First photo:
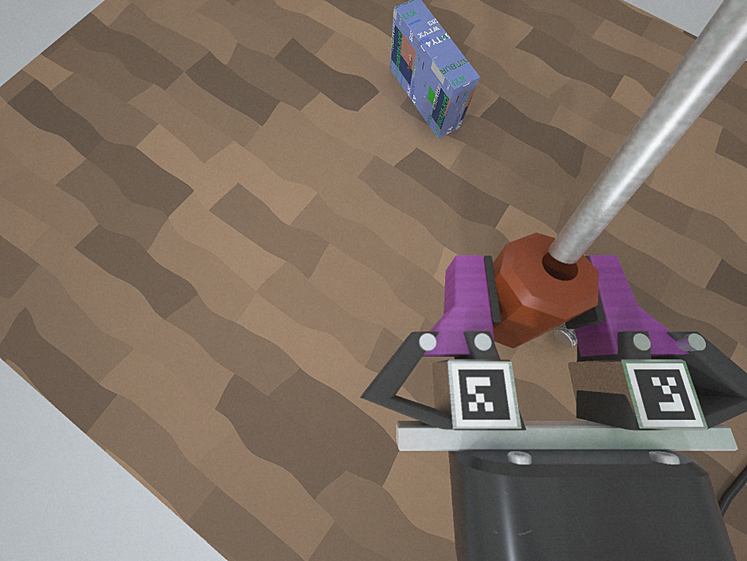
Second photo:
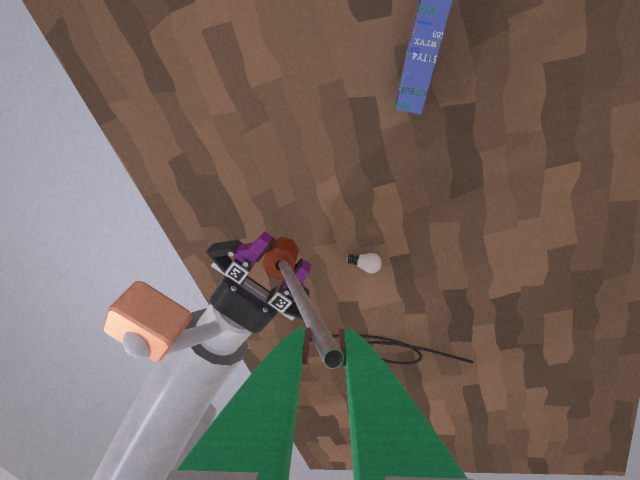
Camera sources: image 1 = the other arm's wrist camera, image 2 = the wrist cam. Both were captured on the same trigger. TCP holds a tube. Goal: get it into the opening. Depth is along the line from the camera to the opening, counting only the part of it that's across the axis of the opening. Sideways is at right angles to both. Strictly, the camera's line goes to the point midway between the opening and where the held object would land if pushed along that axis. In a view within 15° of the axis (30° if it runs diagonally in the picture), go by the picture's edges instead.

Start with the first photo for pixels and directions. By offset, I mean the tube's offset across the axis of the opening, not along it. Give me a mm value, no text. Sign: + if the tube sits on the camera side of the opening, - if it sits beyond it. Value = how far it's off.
-2.1
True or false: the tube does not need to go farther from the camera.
True
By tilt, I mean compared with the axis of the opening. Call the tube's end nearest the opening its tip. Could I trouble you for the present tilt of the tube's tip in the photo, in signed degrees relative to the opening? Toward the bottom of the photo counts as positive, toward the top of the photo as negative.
+9.2°
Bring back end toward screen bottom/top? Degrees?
Toward screen bottom, 9.2°
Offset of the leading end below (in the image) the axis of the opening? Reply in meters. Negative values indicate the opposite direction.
-0.0017
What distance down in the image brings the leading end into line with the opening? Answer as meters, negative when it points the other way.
0.0017
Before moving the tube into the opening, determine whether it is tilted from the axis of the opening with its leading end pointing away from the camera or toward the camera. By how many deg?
toward, 14.4 degrees
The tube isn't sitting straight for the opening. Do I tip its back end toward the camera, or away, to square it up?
Toward
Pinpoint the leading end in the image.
[562, 254]
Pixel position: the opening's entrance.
[560, 265]
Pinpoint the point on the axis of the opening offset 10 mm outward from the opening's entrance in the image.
[583, 245]
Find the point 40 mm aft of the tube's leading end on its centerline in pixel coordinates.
[691, 87]
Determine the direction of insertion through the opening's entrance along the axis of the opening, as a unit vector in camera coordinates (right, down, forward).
[0.00, 0.46, 0.89]
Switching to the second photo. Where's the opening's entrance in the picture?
[281, 265]
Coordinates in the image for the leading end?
[283, 264]
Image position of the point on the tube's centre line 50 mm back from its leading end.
[291, 280]
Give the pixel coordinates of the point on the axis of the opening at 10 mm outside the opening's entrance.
[279, 270]
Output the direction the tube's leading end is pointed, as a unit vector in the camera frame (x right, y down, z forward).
[-0.23, -0.16, 0.96]
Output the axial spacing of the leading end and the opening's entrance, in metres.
0.0017 m
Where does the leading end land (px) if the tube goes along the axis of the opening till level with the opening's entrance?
[283, 263]
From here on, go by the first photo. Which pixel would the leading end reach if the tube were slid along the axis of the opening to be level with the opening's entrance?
[559, 257]
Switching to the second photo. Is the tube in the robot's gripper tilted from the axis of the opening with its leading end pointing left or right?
left
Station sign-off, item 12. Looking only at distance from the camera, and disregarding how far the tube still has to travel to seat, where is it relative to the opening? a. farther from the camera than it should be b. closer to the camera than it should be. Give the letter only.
b
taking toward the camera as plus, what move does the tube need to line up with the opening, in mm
-2.4 mm
